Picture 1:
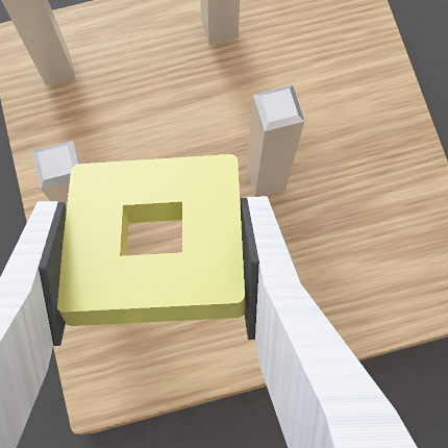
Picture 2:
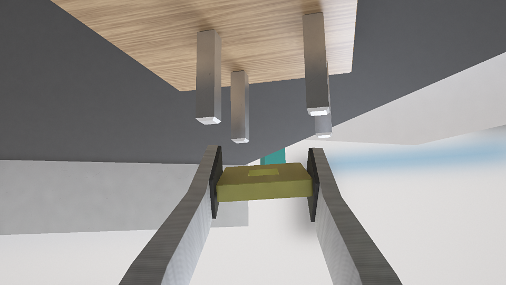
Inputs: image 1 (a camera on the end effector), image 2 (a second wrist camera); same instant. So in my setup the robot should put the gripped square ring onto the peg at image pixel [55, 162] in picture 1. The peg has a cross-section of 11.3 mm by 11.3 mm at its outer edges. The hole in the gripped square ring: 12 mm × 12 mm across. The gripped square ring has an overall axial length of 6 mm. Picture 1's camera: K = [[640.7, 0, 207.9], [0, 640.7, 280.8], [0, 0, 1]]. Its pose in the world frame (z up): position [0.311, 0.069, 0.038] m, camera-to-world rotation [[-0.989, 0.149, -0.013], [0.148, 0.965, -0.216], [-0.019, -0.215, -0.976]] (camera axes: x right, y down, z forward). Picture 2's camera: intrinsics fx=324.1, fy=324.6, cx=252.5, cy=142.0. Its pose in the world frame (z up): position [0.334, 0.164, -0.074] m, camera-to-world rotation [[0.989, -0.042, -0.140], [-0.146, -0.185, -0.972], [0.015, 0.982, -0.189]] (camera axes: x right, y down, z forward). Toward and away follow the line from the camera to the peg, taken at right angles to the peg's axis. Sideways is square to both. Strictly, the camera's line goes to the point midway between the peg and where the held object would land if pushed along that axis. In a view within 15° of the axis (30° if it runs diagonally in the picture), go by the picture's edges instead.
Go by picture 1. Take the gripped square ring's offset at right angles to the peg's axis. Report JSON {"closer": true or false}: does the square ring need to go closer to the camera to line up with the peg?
{"closer": false}
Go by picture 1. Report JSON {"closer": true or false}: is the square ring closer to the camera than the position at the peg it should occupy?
{"closer": true}
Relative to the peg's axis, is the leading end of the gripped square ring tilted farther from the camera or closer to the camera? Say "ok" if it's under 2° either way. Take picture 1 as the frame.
Closer
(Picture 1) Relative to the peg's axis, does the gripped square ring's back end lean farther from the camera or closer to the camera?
Farther
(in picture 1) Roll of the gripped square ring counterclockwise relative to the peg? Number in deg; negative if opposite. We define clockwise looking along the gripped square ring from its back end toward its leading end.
-13
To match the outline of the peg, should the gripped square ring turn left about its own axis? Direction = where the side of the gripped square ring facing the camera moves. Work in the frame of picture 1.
No
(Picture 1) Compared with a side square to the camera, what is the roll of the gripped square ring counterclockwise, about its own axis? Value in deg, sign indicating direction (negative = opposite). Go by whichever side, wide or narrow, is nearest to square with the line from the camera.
-14
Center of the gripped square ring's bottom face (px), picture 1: (156, 245)
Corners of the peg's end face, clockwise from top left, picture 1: (37, 152), (67, 144), (73, 172), (43, 180)
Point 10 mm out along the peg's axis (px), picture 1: (45, 146)
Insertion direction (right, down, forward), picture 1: [0.02, 0.22, 0.98]
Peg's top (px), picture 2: (318, 113)
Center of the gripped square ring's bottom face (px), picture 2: (263, 172)
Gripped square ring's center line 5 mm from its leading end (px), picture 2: (264, 184)
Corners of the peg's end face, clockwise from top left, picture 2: (310, 111), (326, 110), (326, 114), (311, 115)
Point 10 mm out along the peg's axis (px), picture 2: (319, 131)
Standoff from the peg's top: 33.8 mm
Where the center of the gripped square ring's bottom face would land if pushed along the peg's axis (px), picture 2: (261, 93)
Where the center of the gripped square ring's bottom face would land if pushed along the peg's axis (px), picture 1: (169, 281)
